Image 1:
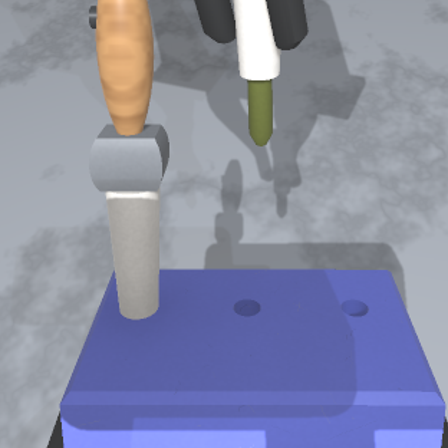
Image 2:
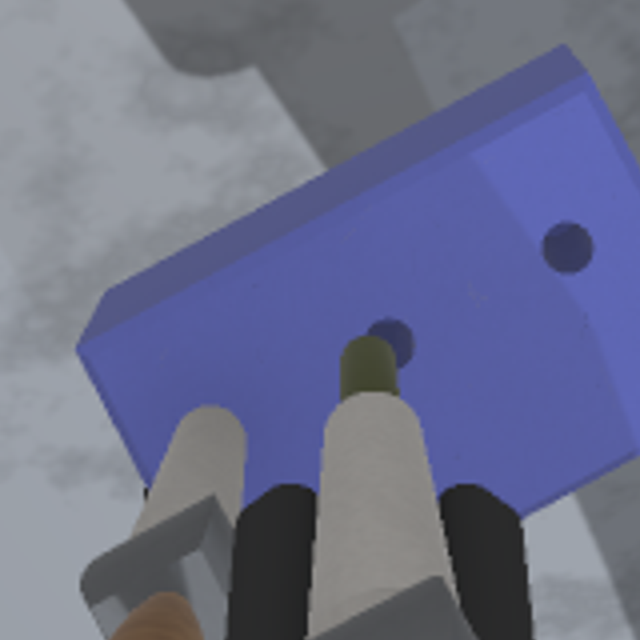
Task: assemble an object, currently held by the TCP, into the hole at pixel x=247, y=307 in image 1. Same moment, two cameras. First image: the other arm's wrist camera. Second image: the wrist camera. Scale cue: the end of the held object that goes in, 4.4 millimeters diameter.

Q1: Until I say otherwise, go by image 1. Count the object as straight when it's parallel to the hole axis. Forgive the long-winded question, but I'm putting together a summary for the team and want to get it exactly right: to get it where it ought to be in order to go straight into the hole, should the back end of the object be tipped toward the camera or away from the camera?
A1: Away
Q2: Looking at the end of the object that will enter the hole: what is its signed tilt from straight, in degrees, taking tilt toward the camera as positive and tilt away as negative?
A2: -7.0°
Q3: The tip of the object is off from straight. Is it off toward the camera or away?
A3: away
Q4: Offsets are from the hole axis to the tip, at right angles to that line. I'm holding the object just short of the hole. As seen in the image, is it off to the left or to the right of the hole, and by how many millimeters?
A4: To the right, 2 mm
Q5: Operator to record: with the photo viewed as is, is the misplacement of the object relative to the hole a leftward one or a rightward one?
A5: Rightward
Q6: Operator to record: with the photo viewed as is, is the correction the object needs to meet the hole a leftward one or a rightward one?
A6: Leftward
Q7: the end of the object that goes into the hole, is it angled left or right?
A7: right
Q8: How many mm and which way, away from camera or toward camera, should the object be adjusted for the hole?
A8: 9 mm toward the camera.
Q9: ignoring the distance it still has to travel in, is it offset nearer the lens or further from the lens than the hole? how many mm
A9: further from the lens, 9 mm
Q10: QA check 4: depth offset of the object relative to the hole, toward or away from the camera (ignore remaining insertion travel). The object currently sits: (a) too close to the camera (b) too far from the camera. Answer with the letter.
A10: b
